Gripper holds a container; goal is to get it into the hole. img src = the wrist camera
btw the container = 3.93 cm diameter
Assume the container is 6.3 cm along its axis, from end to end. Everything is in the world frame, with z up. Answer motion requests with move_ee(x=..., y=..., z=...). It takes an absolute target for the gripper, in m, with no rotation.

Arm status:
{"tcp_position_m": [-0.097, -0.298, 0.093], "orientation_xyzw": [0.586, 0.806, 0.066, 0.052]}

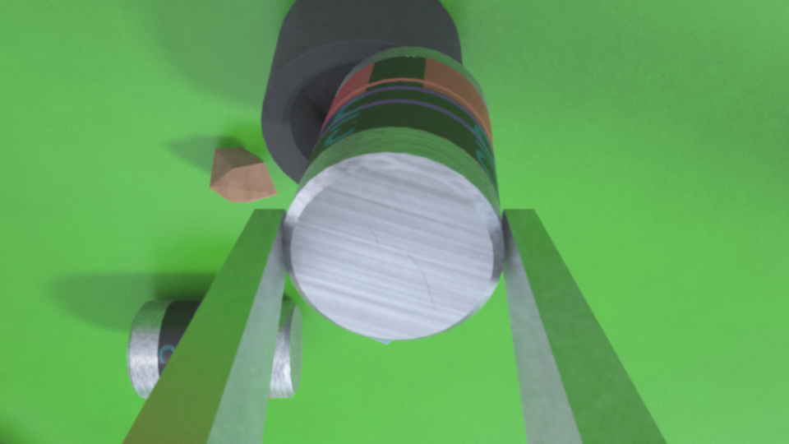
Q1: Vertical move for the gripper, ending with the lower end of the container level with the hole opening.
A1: move_ee(x=-0.097, y=-0.298, z=0.086)
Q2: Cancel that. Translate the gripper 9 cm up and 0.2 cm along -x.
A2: move_ee(x=-0.099, y=-0.298, z=0.183)
